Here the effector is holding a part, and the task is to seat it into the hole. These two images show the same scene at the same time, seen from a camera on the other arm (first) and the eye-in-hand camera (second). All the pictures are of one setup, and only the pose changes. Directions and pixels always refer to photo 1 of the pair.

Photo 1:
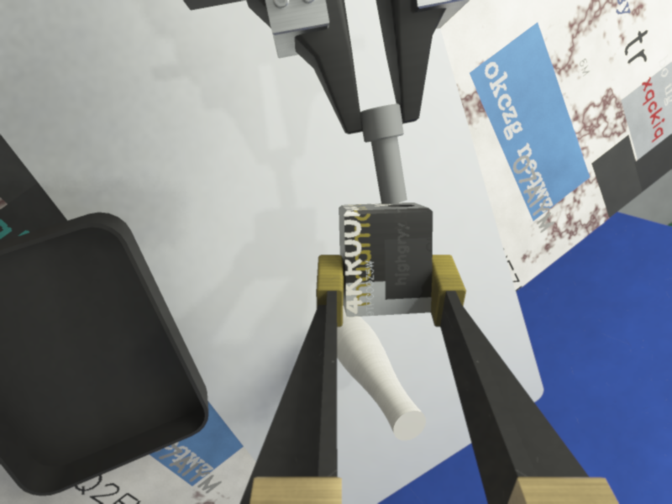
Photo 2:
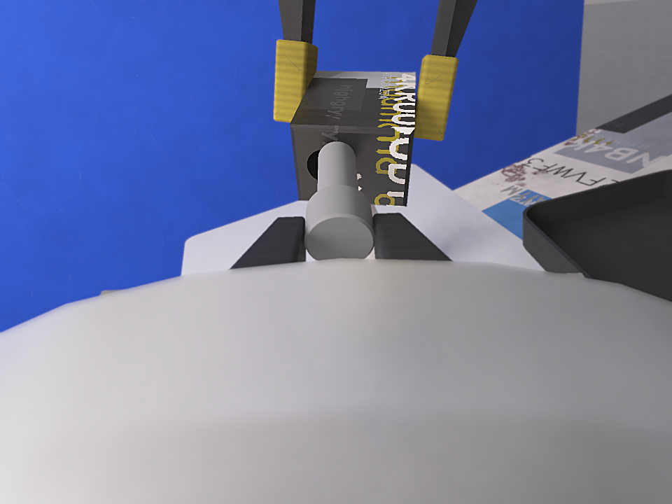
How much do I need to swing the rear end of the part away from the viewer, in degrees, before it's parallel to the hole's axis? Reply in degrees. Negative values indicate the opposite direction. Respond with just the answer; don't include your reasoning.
2
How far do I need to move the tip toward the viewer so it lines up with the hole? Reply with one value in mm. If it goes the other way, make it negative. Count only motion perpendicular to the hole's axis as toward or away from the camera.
-4.3
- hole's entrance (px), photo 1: (401, 205)
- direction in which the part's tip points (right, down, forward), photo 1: [0.19, 0.96, 0.22]
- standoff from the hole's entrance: 1.9 mm

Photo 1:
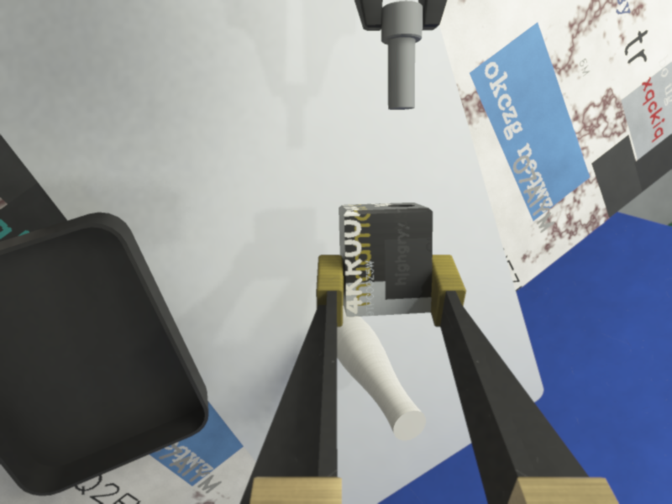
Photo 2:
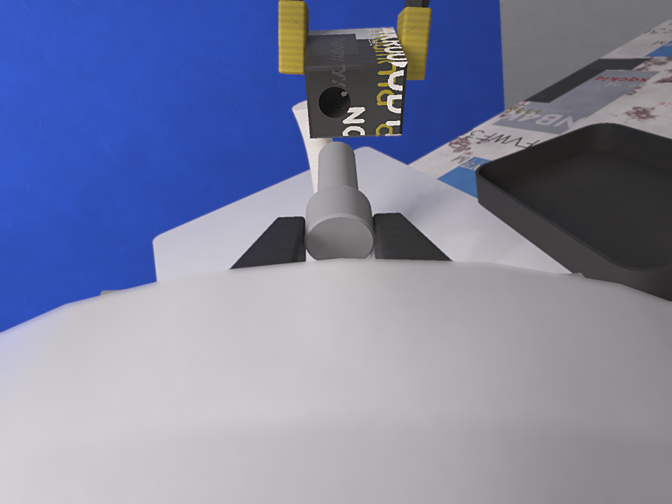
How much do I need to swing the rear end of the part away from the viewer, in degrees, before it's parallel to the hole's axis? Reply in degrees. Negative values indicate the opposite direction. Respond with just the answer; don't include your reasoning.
0
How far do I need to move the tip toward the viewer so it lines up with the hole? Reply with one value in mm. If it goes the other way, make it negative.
0.0
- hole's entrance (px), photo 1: (401, 205)
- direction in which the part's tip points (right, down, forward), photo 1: [0.03, 0.98, 0.20]
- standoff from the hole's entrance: 33.9 mm

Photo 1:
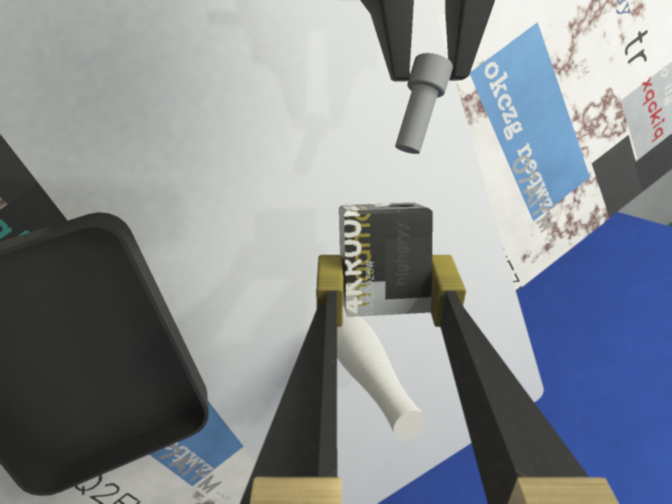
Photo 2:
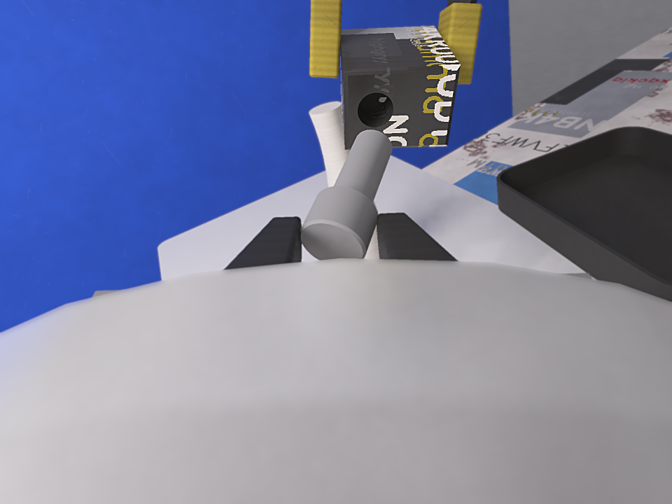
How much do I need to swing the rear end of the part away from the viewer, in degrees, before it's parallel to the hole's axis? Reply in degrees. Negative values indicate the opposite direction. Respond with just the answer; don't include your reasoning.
-14
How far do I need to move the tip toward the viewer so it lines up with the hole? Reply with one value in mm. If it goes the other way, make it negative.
0.6
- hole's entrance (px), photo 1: (401, 205)
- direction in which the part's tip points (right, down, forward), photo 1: [-0.29, 0.96, 0.02]
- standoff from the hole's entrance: 19.9 mm

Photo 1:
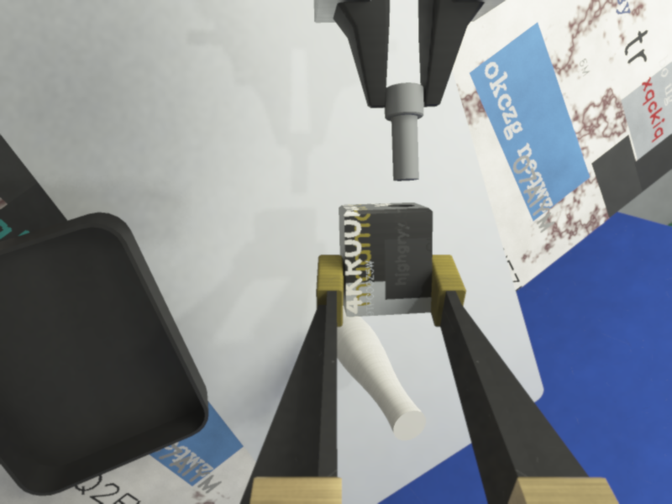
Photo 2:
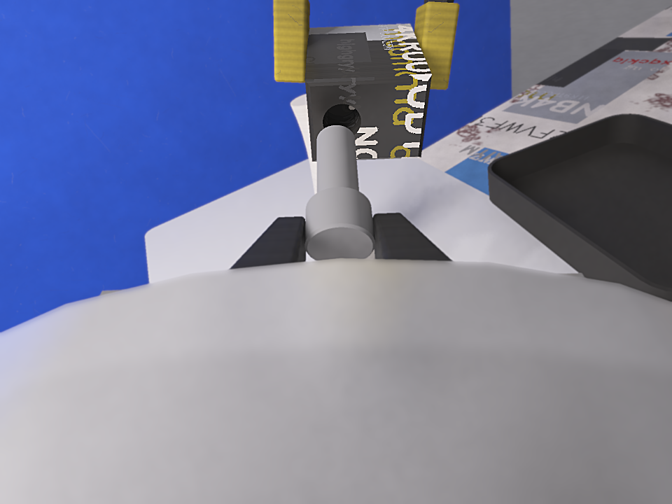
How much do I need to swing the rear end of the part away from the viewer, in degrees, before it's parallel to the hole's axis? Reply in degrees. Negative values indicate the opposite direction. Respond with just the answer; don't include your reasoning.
-8
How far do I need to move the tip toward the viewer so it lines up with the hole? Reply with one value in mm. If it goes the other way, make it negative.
0.3
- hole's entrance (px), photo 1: (401, 205)
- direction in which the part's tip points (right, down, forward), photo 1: [0.04, 1.00, 0.06]
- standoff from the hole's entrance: 9.3 mm
